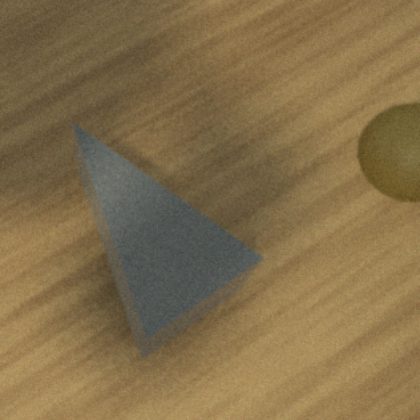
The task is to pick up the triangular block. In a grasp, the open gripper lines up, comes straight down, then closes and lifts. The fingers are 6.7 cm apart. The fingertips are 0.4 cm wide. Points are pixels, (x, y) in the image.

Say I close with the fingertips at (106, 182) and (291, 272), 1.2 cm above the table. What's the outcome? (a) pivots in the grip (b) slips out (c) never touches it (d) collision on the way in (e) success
d
